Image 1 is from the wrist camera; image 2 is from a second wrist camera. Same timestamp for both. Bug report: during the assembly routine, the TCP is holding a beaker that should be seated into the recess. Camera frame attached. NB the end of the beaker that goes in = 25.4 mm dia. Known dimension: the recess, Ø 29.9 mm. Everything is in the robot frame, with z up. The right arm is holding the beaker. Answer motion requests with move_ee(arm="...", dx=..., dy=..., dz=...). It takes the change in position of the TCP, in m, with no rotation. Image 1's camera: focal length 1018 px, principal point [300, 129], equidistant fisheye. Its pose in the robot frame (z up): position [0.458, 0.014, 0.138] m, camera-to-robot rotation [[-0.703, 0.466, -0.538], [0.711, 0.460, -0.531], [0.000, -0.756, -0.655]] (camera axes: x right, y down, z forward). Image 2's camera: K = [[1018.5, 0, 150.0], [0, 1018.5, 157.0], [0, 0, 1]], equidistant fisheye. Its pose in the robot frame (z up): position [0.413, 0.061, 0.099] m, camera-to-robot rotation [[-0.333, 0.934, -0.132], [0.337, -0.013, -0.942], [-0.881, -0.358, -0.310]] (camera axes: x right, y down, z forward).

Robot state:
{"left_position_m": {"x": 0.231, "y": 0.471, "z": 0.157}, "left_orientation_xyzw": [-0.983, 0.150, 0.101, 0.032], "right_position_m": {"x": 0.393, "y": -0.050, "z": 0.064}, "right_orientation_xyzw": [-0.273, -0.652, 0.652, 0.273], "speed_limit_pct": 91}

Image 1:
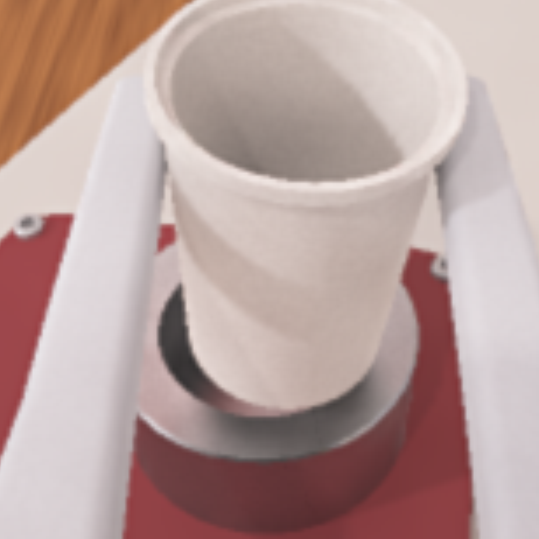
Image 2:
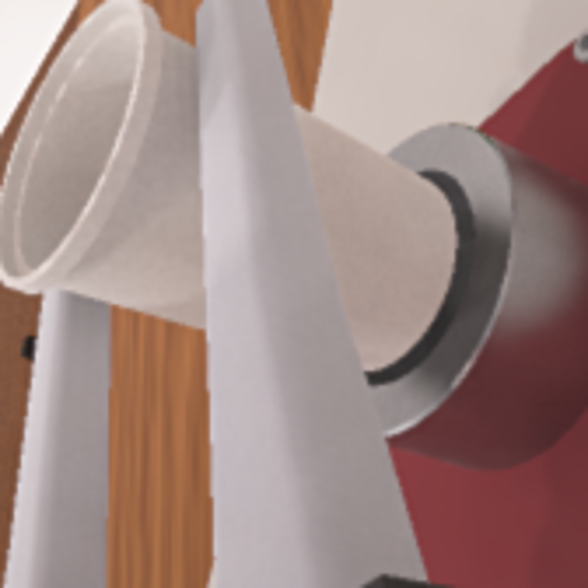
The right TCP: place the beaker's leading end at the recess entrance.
move_ee(arm="right", dx=-0.001, dy=-0.005, dz=-0.006)
